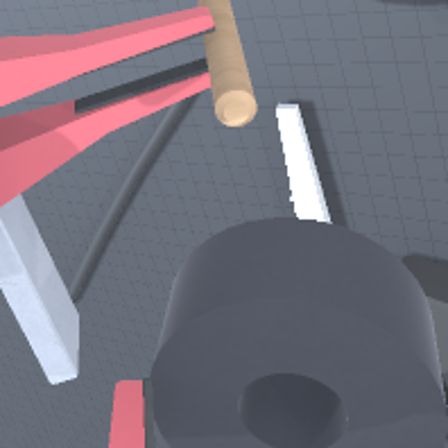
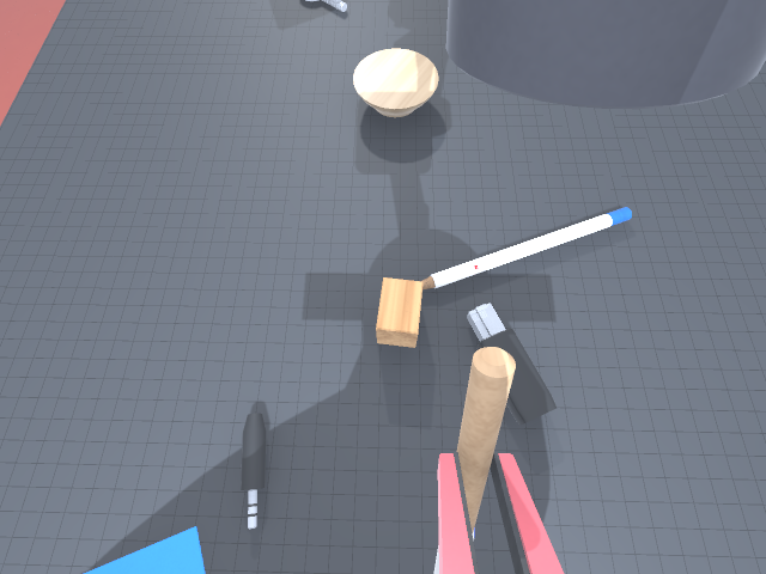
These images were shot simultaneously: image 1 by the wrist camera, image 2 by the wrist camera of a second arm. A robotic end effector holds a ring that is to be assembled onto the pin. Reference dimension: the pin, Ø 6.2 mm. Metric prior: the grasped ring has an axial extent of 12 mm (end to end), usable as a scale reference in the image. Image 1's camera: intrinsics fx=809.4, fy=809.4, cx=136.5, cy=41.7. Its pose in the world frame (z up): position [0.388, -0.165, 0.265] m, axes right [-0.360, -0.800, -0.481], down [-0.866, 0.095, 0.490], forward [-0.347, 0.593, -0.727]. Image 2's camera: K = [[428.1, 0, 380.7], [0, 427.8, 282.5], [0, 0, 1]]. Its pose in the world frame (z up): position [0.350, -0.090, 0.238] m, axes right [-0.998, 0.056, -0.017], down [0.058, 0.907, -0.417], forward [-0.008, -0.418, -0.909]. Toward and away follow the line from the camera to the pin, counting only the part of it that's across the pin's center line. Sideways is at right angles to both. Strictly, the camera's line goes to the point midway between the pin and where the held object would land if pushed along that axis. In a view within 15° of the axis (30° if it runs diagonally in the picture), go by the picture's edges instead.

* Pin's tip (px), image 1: [236, 112]
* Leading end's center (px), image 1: [296, 321]
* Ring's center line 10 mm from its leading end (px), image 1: [292, 399]
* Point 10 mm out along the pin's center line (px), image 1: [244, 149]
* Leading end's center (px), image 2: [589, 46]
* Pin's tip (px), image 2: [495, 356]
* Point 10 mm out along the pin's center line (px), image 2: [506, 301]
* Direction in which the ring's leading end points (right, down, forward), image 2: [0.06, 0.68, 0.73]
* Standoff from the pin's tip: 39.2 mm
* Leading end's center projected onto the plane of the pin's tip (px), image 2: [514, 349]
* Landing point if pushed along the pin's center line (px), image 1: [251, 127]
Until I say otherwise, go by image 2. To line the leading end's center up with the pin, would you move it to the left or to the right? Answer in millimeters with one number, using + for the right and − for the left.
-2.4
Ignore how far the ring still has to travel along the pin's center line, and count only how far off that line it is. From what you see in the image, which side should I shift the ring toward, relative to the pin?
The left
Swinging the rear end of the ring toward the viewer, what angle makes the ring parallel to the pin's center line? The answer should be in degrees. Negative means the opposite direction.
-11.5
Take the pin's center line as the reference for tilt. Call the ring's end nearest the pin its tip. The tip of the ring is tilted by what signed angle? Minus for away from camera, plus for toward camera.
-11.5°
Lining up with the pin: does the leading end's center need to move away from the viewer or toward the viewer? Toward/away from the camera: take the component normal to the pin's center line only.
Toward
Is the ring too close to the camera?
No.
